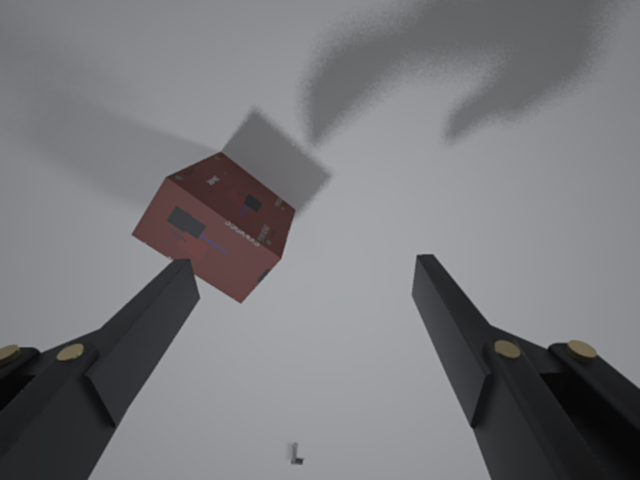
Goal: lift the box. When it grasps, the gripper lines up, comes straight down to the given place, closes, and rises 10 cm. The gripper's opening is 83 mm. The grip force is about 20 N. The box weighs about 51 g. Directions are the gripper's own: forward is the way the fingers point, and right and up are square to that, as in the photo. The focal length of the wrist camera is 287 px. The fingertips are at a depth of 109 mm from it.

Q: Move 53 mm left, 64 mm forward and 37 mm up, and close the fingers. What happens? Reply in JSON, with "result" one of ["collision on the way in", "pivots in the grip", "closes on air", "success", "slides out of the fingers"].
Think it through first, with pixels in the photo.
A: Open fingertips: [132, 156] and [286, 151]
Their height above the table: 53 mm
Way in: clear.
The fingers overlap it by 24 mm from their tips.
They meet a corner or a slope.
That's too steep for friction to hold.
Answer: {"result": "slides out of the fingers"}

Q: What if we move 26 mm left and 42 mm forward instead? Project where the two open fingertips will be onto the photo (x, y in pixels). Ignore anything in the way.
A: [179, 235] and [339, 231]

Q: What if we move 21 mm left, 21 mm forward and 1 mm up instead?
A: [169, 251] and [353, 247]

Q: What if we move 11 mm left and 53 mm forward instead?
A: [216, 225] and [367, 222]

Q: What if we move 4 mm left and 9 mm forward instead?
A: [196, 267] and [398, 263]

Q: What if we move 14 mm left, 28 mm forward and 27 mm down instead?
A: [202, 292] and [364, 290]

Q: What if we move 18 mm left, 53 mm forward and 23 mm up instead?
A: [194, 185] and [355, 180]

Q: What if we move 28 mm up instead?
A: [177, 212] and [423, 206]

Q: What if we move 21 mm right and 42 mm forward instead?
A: [269, 233] and [433, 229]
